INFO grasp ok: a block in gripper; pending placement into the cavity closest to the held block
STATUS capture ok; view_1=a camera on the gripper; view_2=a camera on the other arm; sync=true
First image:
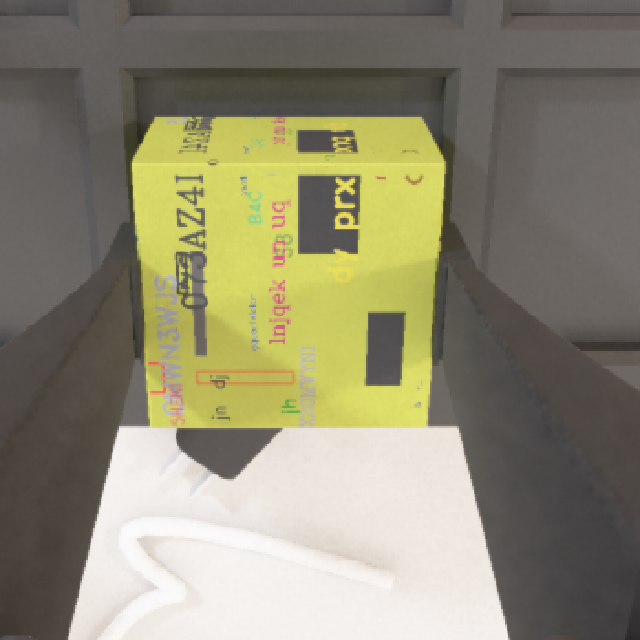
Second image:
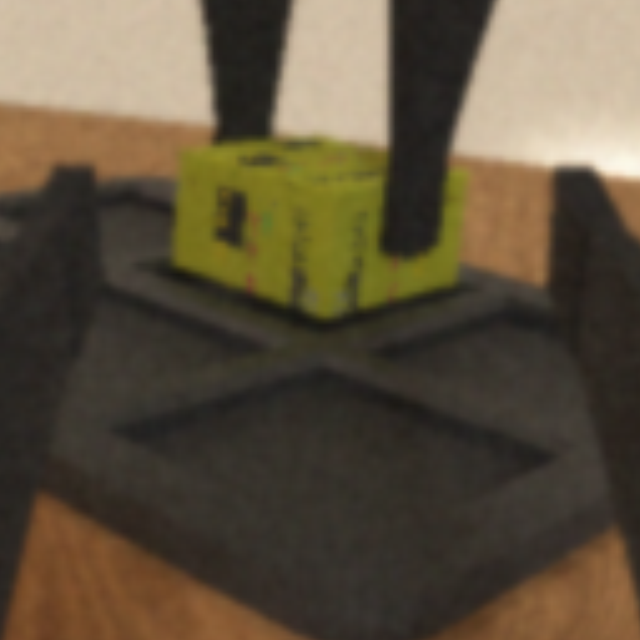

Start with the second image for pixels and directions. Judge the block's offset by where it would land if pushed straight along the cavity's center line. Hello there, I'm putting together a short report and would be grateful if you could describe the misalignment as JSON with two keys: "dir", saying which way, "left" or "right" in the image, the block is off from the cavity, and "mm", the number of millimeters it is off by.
{"dir": "right", "mm": 1.8}
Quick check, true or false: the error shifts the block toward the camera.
False
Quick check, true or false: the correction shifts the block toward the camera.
True
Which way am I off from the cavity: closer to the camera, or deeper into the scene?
Deeper into the scene.
